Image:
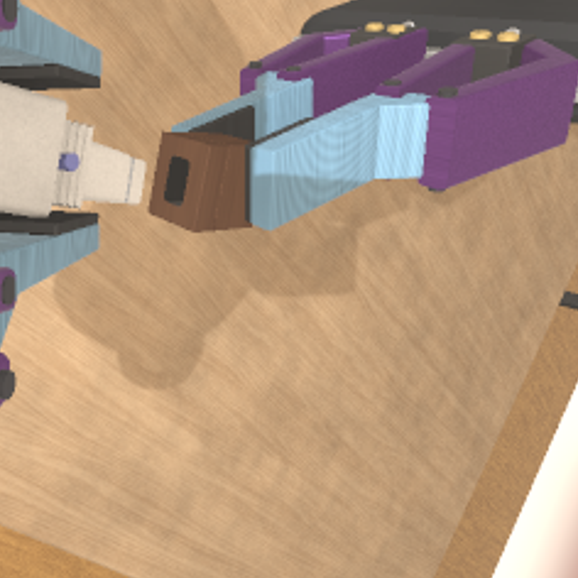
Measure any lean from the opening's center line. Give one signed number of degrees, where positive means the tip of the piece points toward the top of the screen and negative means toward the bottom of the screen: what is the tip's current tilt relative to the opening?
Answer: -11
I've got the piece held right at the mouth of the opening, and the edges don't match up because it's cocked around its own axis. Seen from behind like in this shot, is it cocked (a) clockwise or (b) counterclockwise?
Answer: b
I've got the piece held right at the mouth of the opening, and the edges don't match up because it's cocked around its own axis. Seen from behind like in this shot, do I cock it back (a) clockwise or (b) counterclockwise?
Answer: a
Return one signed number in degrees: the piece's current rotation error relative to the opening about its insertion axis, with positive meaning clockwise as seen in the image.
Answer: -13
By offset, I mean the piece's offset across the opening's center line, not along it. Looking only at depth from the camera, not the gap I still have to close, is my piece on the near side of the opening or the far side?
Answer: It's on the far side.
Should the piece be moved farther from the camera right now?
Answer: No
